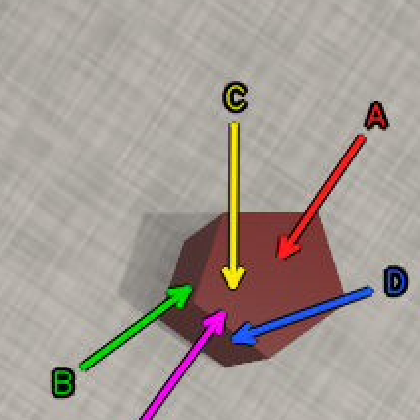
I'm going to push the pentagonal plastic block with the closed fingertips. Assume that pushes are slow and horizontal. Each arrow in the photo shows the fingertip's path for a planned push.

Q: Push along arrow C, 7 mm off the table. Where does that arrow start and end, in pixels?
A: From (234, 124) to (232, 286)

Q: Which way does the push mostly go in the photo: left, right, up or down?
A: down

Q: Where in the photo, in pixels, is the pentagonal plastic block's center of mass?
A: (246, 288)

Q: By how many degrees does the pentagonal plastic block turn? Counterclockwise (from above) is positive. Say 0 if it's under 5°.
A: 0
